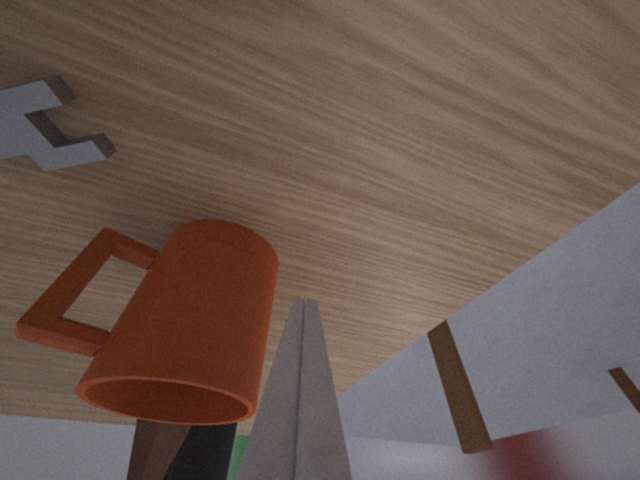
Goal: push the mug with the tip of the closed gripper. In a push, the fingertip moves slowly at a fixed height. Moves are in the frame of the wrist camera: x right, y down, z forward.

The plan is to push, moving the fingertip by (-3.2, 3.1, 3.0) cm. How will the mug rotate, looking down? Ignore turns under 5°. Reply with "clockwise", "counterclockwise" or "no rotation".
clockwise

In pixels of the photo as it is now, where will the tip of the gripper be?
(249, 346)

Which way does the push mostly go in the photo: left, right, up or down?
left

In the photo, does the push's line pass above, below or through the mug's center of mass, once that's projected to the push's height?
Below it

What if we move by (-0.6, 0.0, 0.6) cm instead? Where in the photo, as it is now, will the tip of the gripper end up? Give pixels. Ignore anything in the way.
(292, 300)

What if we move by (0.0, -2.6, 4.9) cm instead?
(309, 241)

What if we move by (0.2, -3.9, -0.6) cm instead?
(308, 210)

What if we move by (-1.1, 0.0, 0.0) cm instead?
(278, 303)

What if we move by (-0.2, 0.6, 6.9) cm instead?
(307, 288)

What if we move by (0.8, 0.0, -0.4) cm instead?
(323, 305)
